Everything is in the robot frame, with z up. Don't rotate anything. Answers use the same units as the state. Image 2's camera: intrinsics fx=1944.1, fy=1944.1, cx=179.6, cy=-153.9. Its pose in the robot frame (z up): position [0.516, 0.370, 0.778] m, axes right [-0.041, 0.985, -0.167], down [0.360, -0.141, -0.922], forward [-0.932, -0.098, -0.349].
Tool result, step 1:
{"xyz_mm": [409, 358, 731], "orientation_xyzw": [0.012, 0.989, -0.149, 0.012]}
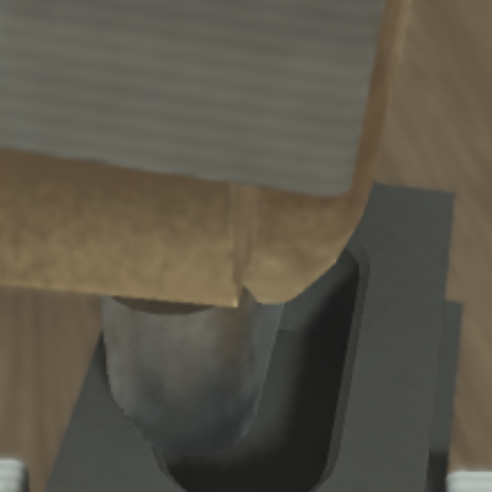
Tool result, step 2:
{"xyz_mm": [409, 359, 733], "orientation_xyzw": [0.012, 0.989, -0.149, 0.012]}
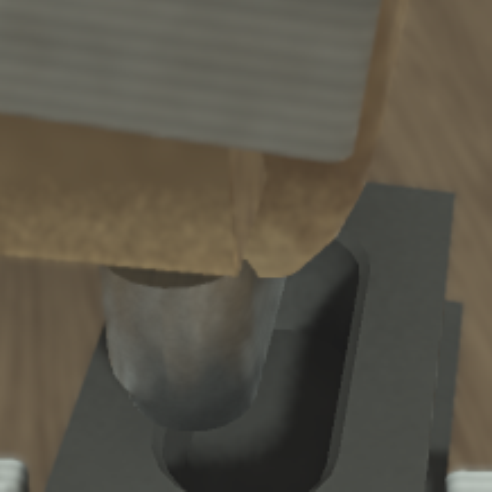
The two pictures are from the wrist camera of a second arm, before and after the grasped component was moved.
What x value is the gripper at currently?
409
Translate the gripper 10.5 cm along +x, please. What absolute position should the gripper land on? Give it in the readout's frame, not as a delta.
[514, 359, 733]
